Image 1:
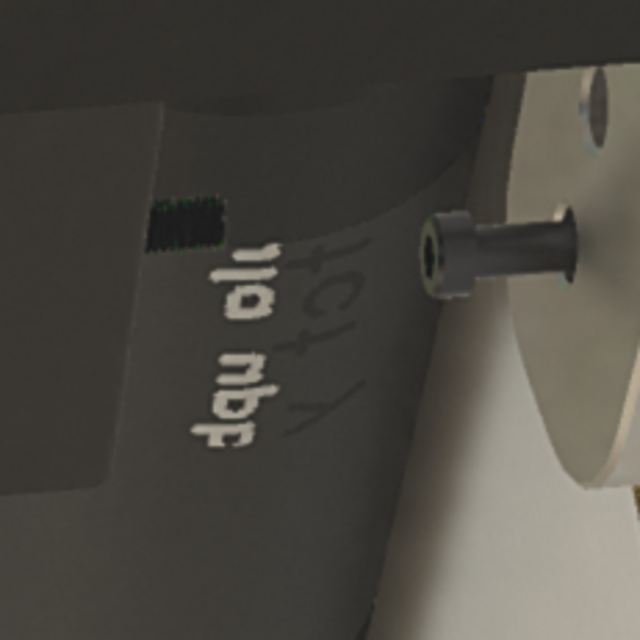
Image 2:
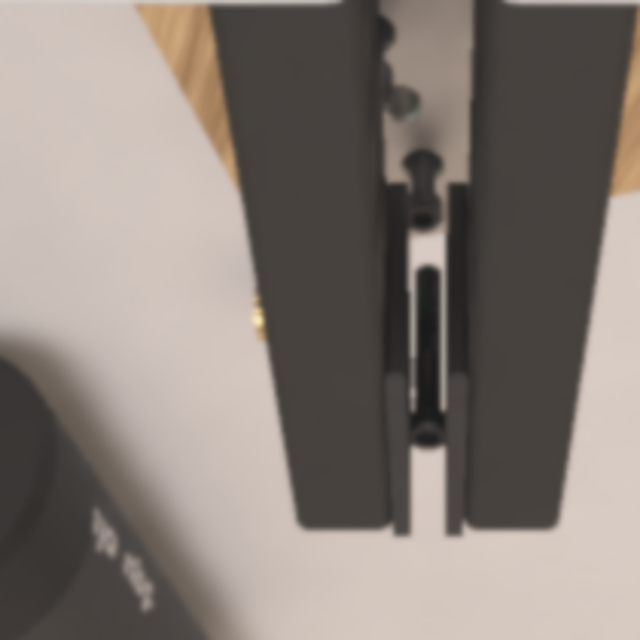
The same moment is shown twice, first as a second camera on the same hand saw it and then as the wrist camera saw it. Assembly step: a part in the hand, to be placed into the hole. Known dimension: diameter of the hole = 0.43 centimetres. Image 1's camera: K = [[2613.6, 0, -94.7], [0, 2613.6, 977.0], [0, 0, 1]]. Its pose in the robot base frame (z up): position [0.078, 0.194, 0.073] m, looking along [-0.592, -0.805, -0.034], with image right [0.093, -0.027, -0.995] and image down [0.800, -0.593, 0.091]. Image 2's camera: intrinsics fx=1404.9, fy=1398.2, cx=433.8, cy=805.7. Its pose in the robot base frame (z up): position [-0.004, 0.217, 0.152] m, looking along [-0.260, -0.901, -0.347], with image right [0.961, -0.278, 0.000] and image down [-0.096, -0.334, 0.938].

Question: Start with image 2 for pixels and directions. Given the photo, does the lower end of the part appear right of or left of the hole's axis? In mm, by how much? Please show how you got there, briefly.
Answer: Tip at (428, 273), hole at (399, 103)
Gap along the axis ≈ 20.4 mm
Pushed straight in, it lands at (428, 125)
Its miss has a component of 29.6 px right
Scale that way ≈ 9.11 px/mm
Offset = 29.6 / 9.11 = 3.2 mm
Answer: right, 3.2 mm
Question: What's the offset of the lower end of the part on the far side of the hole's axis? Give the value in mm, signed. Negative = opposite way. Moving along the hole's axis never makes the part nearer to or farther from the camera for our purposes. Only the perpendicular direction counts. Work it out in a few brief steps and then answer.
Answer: Image 2: tip at (428, 273), hole at (399, 103)
Image 1: tip at (223, 221), hole at (593, 108)
Let g be the gap along the axis, d the offset away from image 2's camera, and s the offset to the right in image 2
s ≈ 3.2 mm
In image 2 it looks 16.0 mm out along the axis: 0.68 g + 0.73 d - 0.01 s = 16.0
In image 1 it looks 19.6 mm out along the axis: 0.95 g + 0.24 d - 0.18 s = 19.6
Solving: g = 20.5 mm, d = 2.8 mm
Answer: 2.8
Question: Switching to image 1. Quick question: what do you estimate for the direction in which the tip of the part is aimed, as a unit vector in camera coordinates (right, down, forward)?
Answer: [1.00, -0.09, 0.03]
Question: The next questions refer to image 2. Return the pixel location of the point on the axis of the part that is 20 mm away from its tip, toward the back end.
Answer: (427, 431)
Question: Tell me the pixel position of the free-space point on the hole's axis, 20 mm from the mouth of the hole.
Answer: (397, 250)
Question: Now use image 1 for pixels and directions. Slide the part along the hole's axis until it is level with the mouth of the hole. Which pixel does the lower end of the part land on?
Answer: (591, 191)
